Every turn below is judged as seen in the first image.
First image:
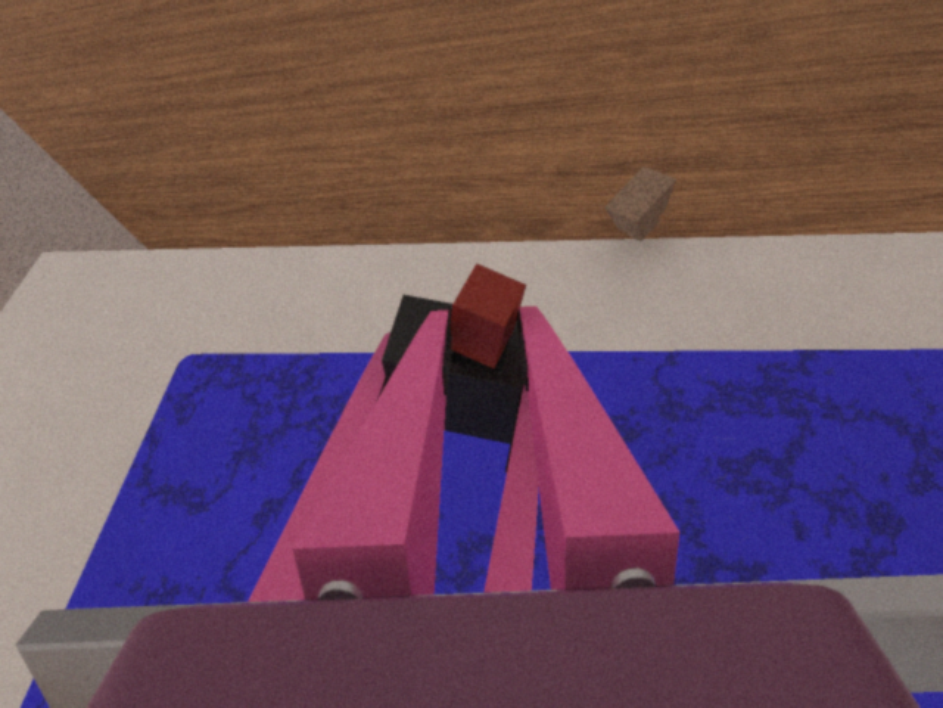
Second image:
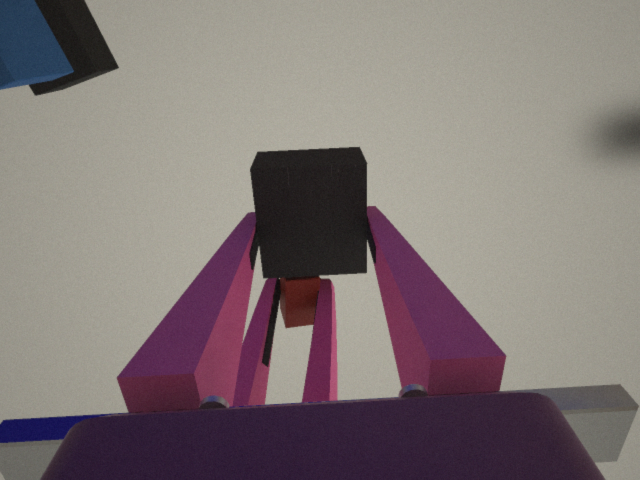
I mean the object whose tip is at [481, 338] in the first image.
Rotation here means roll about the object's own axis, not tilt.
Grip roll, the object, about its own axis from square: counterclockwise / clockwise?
Clockwise
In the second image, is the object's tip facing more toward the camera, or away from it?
Toward
